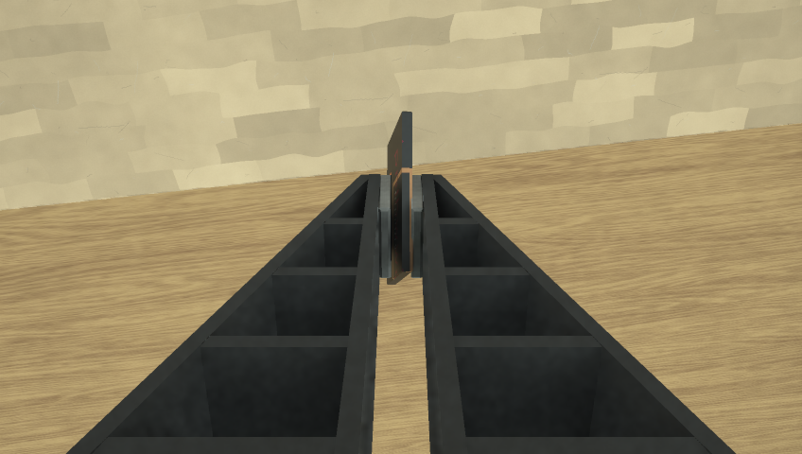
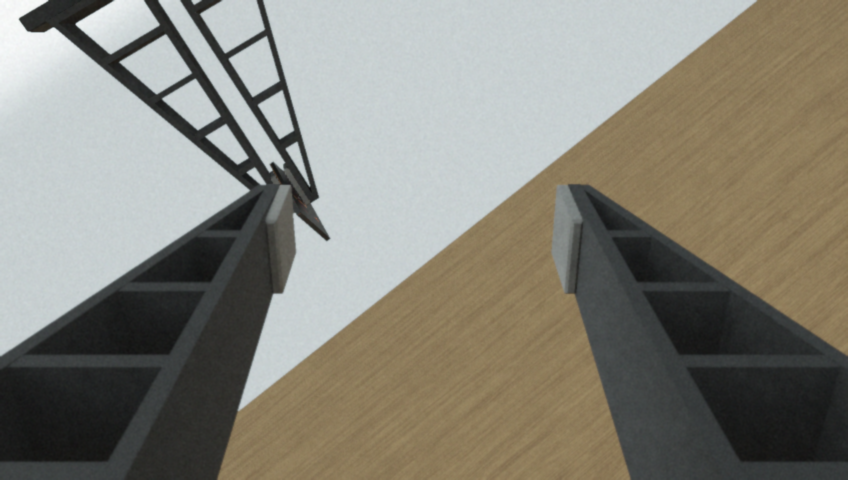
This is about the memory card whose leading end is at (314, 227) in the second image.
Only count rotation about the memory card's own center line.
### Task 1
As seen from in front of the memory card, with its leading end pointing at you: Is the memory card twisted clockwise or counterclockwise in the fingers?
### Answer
Counterclockwise
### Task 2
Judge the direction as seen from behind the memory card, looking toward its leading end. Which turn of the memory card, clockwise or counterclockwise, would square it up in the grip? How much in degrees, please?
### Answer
8 degrees counterclockwise
